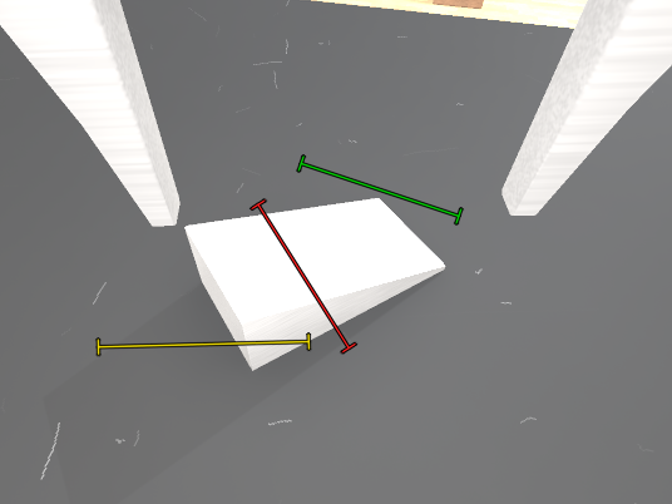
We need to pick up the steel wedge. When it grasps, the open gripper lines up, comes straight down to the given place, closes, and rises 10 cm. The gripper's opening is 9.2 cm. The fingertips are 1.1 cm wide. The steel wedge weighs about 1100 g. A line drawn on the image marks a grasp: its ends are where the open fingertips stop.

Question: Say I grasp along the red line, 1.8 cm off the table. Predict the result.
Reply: It's held firmly, and lifts cleanly.
